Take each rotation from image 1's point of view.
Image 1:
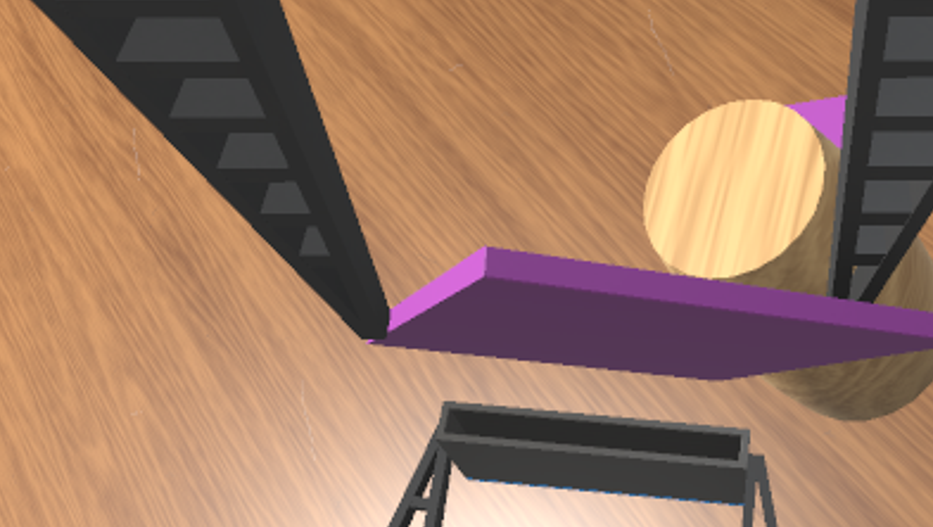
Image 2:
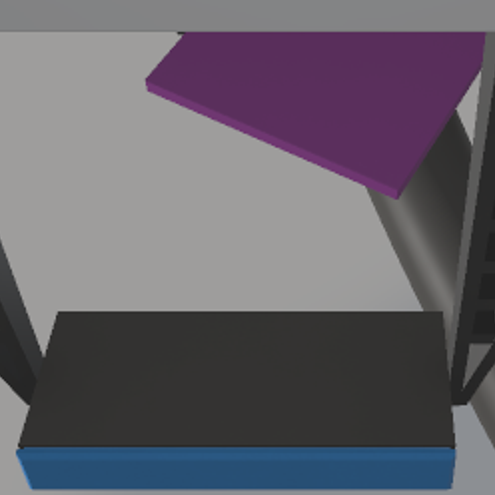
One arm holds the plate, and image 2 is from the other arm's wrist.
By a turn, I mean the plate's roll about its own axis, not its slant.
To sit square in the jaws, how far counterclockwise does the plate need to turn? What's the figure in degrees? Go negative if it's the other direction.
+3.9
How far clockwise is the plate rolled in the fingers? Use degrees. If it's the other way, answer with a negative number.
+3.9
